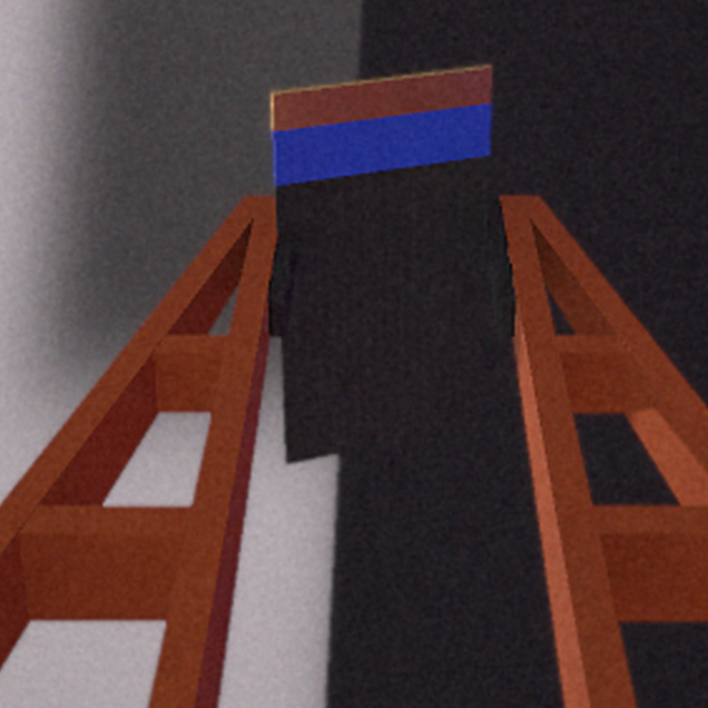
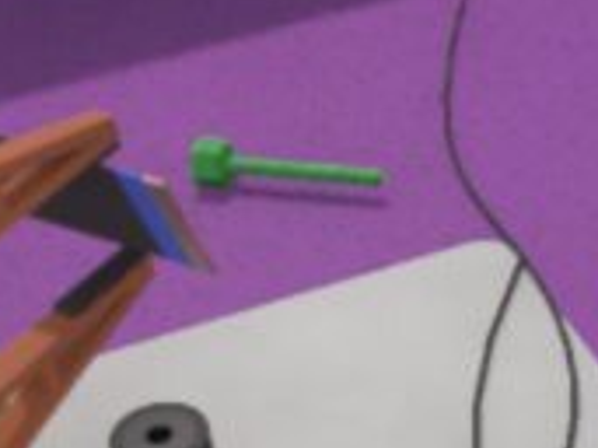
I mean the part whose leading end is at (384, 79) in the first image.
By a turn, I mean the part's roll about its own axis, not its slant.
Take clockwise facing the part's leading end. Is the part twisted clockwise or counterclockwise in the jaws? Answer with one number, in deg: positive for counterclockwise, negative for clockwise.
17
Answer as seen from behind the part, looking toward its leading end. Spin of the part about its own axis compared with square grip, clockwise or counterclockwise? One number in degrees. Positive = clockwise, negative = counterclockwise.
17
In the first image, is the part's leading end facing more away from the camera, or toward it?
toward
